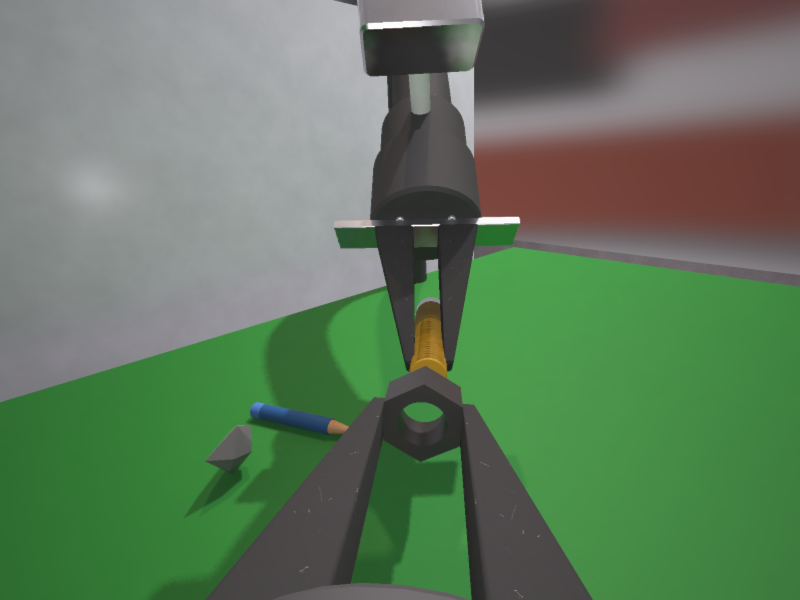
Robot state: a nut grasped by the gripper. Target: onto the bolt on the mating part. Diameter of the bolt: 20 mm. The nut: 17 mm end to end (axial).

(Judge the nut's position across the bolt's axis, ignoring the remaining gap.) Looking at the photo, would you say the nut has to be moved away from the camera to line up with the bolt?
No
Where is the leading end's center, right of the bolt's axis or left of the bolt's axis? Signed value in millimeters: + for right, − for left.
-1.4
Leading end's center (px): x=423, y=402
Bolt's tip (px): x=428, y=375
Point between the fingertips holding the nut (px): x=422, y=416
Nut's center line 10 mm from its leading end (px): x=422, y=414
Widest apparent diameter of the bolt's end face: 35 px
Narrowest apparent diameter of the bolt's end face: 32 px
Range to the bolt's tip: 19.4 cm
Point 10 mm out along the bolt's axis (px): x=427, y=385
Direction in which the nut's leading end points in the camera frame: [0.09, -0.28, 0.96]
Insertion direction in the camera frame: [0.08, -0.28, 0.96]
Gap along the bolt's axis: 22.0 mm
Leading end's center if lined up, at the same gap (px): x=427, y=398
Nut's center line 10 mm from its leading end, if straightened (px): x=423, y=414
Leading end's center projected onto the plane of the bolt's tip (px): x=425, y=379
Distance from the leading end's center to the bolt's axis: 2.5 mm
